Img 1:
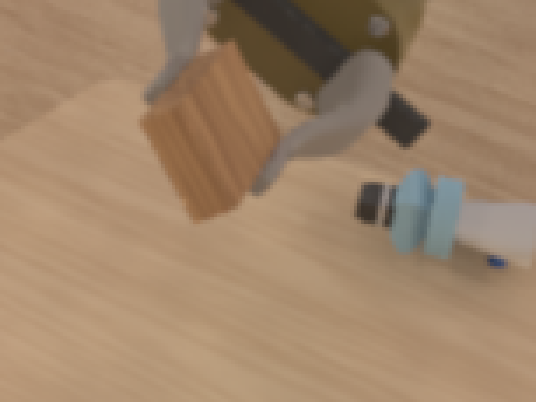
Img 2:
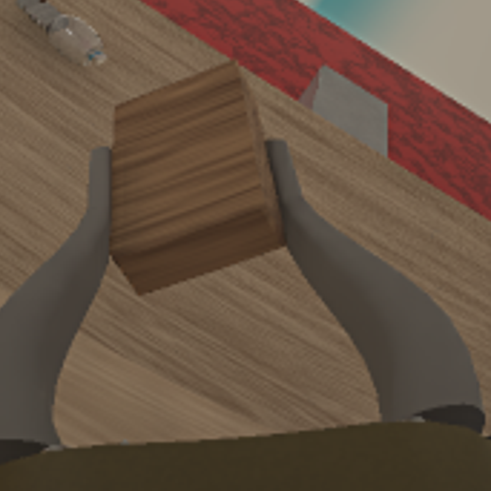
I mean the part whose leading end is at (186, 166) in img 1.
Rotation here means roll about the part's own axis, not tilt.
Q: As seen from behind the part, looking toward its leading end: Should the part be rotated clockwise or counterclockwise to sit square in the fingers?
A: clockwise
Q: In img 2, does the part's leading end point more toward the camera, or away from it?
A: away
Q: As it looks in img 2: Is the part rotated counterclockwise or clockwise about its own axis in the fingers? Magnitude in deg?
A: 23° counterclockwise
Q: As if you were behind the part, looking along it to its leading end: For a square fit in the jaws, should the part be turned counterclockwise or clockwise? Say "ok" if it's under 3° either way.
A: clockwise
